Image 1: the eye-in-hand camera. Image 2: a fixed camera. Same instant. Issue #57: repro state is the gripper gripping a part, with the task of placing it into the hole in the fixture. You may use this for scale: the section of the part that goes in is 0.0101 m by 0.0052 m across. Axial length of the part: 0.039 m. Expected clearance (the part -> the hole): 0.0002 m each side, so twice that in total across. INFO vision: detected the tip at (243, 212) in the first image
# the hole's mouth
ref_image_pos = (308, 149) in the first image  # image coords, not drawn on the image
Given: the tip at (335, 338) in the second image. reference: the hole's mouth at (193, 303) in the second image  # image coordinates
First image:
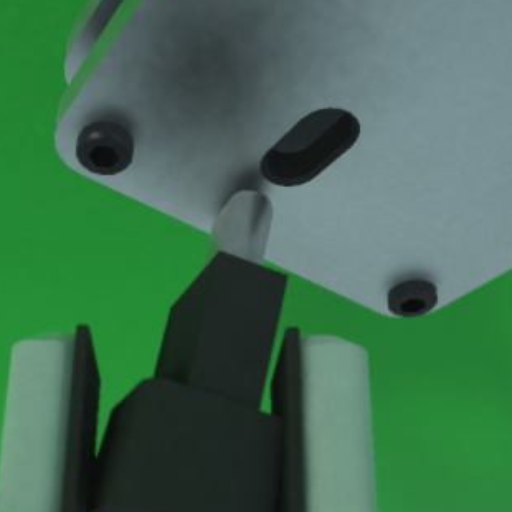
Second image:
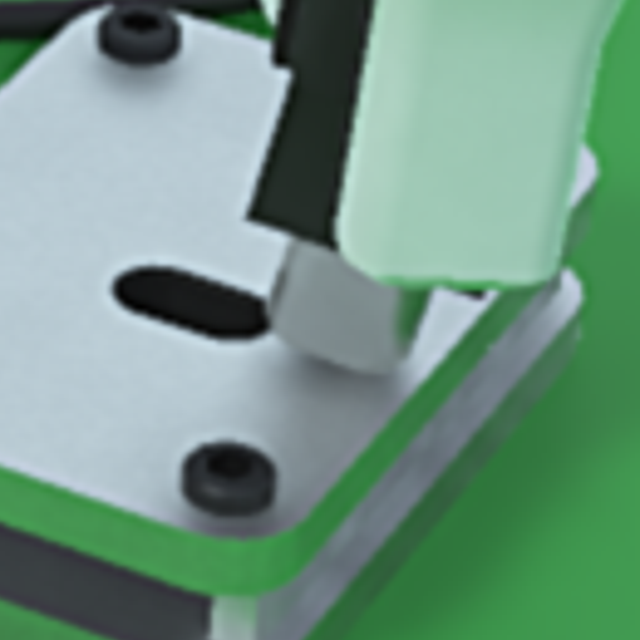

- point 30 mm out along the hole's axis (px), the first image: (317, 401)
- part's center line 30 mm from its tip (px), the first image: (186, 454)
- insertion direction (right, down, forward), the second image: [-0.01, 0.88, 0.47]
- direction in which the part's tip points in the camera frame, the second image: [-0.15, 0.77, 0.62]
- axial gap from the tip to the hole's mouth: 1 mm
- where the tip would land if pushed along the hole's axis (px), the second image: (333, 352)
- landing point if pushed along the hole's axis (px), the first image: (243, 205)
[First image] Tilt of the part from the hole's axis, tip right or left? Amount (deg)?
right, 11°
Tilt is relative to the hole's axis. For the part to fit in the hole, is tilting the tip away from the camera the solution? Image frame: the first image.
Yes
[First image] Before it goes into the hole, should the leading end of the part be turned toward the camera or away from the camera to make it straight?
away
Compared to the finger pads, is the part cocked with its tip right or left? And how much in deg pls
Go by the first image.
right, 11°
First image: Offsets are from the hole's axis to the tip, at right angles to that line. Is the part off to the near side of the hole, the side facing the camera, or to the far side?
far
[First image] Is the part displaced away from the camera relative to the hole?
Yes
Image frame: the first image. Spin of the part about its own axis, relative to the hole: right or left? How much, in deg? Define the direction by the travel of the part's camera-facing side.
left, 14°
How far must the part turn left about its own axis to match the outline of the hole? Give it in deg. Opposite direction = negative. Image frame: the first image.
-14
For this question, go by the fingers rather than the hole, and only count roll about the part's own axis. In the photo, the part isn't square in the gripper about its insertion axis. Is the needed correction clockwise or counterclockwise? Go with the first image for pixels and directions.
Counterclockwise
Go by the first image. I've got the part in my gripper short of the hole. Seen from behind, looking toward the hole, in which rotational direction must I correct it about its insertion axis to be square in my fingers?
Counter-clockwise
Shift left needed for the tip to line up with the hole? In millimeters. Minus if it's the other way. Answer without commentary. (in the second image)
10
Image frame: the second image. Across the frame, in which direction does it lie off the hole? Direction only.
right
